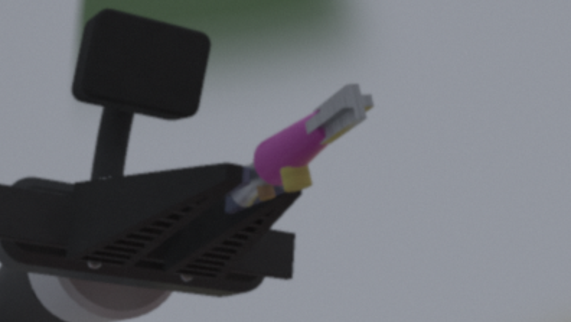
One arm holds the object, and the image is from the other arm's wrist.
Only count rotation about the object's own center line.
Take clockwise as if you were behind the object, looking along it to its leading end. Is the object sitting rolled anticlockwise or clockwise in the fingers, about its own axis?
Clockwise
